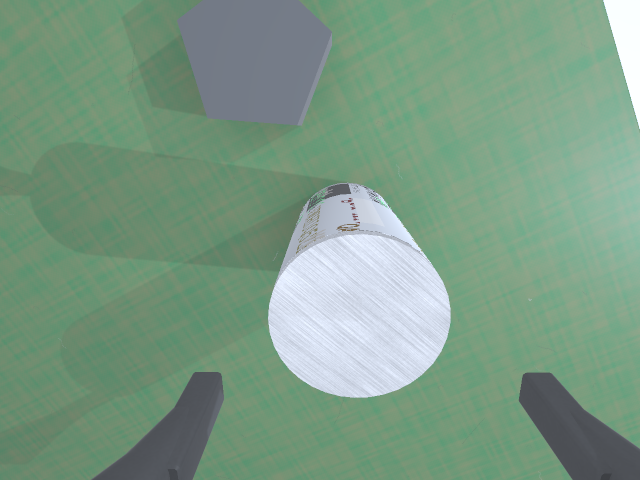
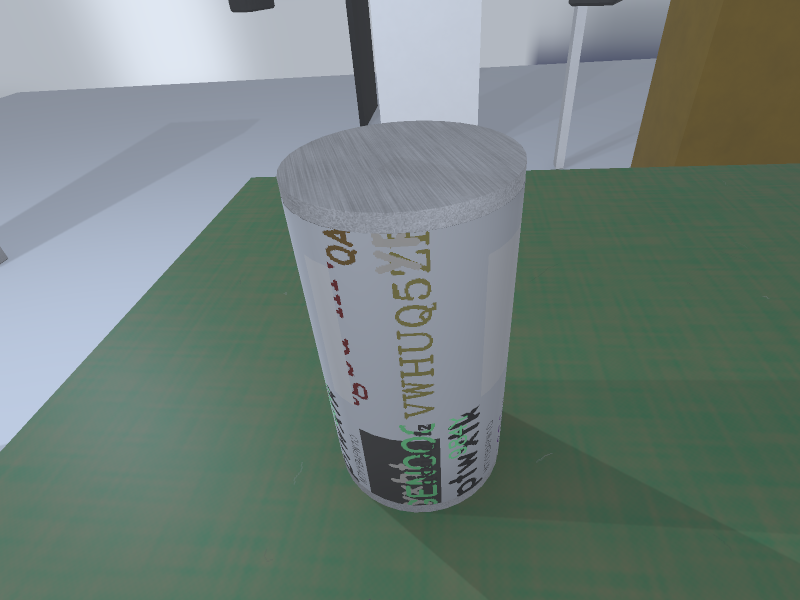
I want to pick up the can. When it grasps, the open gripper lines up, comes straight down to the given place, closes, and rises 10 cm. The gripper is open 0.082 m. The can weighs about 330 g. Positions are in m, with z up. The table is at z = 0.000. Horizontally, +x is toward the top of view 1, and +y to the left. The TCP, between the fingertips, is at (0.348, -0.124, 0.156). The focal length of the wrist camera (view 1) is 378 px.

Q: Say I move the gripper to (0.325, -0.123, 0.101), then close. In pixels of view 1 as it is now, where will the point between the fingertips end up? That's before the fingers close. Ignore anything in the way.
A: (351, 349)

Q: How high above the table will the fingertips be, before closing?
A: 0.101 m

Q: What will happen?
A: It slips out as the fingers close.
